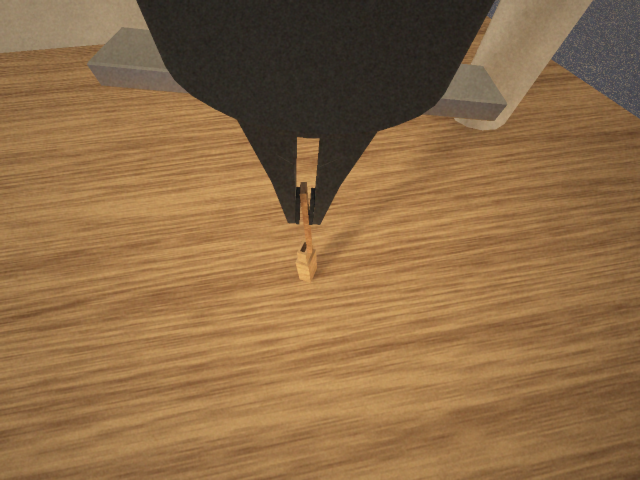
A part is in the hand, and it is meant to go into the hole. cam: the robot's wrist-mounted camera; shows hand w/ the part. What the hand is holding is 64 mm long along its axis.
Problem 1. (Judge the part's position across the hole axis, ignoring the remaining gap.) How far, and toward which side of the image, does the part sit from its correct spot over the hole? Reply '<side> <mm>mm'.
right 4mm

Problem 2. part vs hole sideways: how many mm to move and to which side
4 mm, left

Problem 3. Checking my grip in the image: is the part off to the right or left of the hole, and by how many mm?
Right, 4 mm

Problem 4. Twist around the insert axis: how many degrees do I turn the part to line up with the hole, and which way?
20°, clockwise

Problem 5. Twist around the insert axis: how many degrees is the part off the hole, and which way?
20°, counterclockwise

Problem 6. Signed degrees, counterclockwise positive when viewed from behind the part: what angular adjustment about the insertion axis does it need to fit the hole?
-20

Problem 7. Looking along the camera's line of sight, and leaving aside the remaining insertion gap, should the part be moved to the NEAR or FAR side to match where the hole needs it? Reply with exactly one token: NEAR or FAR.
FAR

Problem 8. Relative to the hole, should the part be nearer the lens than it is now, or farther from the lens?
Farther

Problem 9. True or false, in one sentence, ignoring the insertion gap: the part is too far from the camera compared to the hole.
False, it is not too far from the camera.
